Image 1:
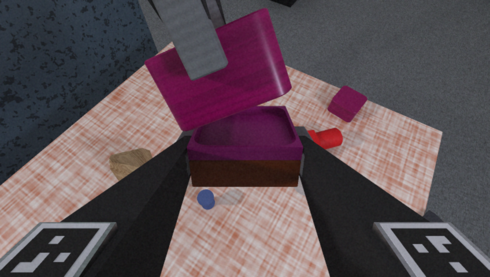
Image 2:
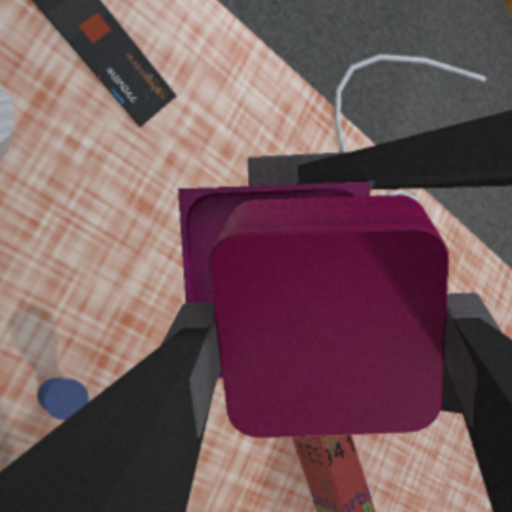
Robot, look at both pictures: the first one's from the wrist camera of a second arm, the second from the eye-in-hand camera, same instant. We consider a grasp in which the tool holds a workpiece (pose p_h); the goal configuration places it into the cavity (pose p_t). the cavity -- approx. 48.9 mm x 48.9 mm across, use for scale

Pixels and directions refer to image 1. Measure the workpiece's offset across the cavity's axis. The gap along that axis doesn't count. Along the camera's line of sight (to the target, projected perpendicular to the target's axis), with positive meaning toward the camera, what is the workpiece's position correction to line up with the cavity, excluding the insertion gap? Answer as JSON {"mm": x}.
{"mm": -12.4}

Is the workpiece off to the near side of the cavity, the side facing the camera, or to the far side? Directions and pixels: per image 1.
near

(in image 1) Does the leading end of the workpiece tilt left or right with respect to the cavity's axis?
Right

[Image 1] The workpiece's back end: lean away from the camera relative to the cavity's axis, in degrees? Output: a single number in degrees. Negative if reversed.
4

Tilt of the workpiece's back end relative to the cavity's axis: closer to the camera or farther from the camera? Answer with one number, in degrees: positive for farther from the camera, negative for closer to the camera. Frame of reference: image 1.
4

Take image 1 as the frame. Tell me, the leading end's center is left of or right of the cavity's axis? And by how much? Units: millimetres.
4.0 mm left

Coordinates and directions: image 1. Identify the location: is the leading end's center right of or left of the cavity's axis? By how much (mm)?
4.0 mm left
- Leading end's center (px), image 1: [236, 98]
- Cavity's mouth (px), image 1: [245, 122]
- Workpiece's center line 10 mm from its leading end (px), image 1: [228, 77]
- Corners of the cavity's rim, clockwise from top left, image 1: [206, 106], [283, 106], [299, 145], [190, 145]
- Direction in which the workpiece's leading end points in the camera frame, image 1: [0.37, 0.85, 0.39]
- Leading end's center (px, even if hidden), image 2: [329, 292]
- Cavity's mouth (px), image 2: [279, 281]
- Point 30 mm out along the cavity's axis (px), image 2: [277, 277]
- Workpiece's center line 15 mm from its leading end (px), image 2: [330, 316]
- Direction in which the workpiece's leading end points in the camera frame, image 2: [-0.02, -0.44, 0.90]
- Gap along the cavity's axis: 18.2 mm
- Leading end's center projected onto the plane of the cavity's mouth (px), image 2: [325, 292]
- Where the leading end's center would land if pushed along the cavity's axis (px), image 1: [237, 133]

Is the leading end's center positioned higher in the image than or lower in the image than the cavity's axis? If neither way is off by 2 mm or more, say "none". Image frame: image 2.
Lower

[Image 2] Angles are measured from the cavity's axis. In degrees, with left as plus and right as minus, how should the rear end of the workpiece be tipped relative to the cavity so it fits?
-3°

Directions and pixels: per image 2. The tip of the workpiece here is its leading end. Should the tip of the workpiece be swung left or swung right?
It should be swung left.
